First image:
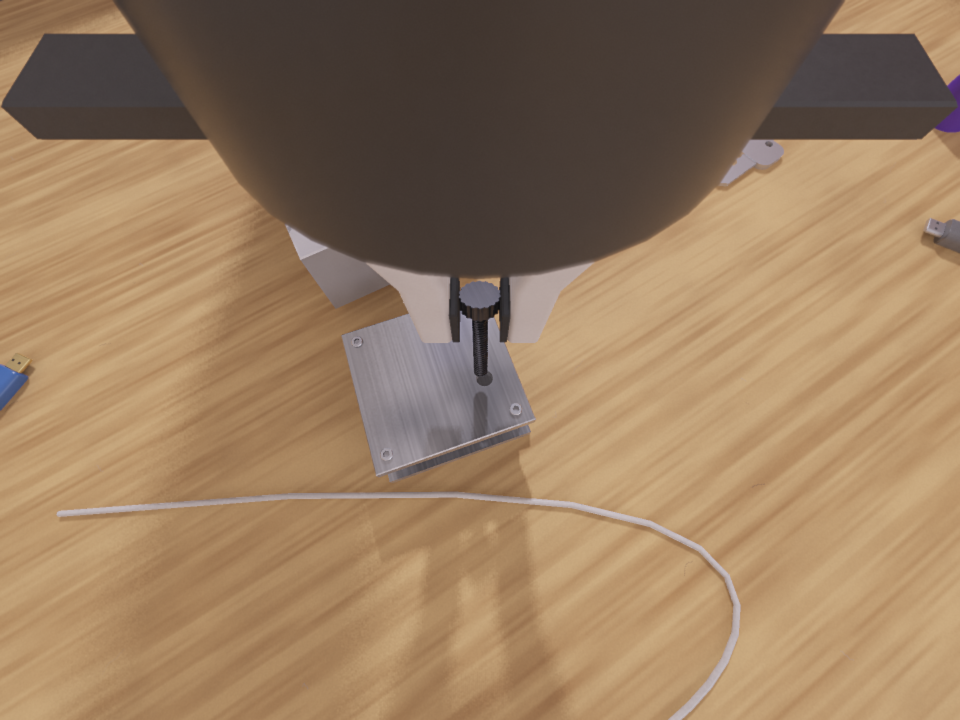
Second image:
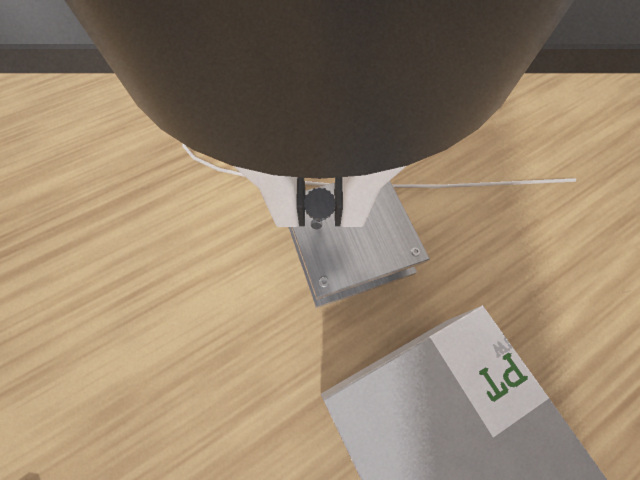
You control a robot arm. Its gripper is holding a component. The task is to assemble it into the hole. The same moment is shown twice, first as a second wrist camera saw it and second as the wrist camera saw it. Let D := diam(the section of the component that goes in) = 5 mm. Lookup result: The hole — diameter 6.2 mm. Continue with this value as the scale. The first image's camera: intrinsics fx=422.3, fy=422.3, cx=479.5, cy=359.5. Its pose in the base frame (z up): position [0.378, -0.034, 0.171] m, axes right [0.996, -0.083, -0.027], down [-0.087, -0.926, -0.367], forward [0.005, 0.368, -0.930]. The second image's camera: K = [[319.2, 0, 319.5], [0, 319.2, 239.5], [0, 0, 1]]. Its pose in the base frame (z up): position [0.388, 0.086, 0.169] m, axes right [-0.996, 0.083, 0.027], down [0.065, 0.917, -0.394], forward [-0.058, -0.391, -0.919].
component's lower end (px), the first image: (480, 372)
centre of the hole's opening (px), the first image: (484, 378)
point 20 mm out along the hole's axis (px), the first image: (483, 357)
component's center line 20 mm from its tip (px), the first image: (480, 331)
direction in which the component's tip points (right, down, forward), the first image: [0.01, 0.65, 0.76]
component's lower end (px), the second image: (319, 216)
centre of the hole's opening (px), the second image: (316, 223)
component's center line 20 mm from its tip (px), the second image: (319, 210)
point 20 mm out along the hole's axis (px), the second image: (317, 203)
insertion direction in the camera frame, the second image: [-0.03, 0.39, 0.92]
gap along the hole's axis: 7.2 mm
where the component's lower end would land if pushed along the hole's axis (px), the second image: (318, 223)
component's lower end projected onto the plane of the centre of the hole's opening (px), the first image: (481, 378)

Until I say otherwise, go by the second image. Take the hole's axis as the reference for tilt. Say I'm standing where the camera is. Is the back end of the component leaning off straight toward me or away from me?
Toward

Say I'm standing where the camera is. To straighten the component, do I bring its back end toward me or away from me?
Away

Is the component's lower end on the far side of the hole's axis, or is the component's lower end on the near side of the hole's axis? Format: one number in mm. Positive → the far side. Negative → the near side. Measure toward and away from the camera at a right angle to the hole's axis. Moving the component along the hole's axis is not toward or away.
0.2

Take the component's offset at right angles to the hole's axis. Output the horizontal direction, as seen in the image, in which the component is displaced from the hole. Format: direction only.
right

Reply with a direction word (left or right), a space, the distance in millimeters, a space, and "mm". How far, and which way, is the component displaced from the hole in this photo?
right 1.2 mm
